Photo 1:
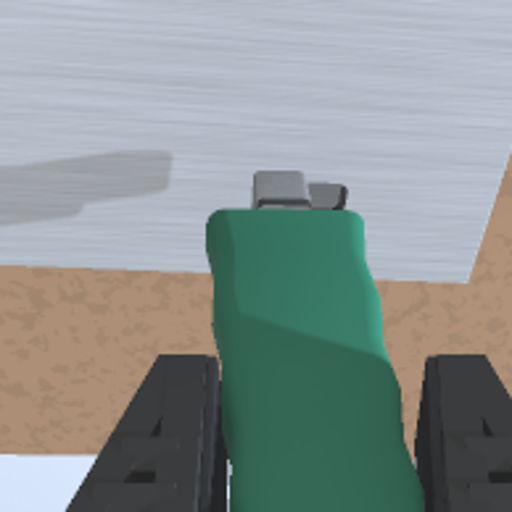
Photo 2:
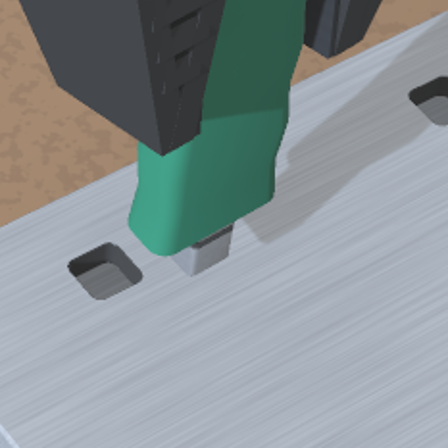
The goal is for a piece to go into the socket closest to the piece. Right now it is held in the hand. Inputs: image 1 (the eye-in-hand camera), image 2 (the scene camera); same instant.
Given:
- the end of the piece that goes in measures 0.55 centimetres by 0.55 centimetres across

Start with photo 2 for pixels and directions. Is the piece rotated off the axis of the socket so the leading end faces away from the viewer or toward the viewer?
Away

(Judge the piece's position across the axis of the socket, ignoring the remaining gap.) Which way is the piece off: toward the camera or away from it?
Toward the camera, 1.9 mm.

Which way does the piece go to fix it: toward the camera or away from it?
Away from the camera, 1.9 mm.

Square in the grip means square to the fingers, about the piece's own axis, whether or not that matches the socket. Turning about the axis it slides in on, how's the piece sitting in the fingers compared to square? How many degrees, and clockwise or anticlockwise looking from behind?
6 degrees clockwise

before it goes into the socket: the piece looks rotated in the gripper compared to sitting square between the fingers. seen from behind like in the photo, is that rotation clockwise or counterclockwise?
clockwise

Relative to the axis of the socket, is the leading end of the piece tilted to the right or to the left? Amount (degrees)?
1° left
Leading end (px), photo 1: (278, 191)
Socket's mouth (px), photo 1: (317, 205)
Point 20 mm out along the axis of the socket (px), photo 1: (334, 331)
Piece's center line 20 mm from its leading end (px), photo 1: (297, 320)
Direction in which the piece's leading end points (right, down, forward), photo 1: [-0.12, -0.78, 0.62]
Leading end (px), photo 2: (194, 250)
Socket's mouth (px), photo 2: (105, 271)
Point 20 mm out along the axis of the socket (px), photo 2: (115, 144)
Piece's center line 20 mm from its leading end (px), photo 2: (214, 128)
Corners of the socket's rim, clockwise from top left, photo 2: (64, 264), (112, 240), (146, 278), (97, 302)
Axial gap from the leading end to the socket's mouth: 7.0 mm
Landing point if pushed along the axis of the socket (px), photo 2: (189, 293)
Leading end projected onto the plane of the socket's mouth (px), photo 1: (273, 149)

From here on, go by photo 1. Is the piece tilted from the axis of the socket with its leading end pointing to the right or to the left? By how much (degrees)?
1° left

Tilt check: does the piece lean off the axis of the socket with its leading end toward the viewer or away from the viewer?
Away
